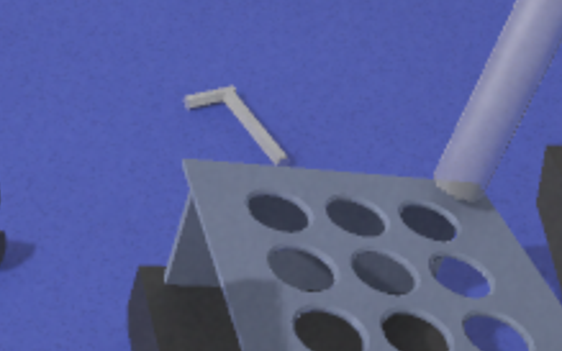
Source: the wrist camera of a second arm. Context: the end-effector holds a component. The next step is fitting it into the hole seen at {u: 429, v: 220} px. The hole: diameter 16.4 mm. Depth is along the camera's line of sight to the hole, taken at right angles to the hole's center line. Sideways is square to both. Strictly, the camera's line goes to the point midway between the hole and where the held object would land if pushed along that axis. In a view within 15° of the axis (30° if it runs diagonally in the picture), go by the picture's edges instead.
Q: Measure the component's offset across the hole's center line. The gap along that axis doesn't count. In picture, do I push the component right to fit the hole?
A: No

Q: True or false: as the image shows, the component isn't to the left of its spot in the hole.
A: True

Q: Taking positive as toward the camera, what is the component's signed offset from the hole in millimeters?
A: -16.2 mm

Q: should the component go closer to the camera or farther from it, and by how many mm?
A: closer to the camera, 16.2 mm

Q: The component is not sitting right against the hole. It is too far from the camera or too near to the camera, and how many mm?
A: Too far from the camera, by 16.2 mm.

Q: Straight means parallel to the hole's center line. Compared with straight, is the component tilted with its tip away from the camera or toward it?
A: It's tilted with its tip toward the camera.

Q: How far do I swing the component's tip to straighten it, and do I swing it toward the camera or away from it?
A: 5°, away from the camera

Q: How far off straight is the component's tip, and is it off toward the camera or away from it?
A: 5°, toward the camera

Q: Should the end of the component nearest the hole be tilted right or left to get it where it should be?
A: right
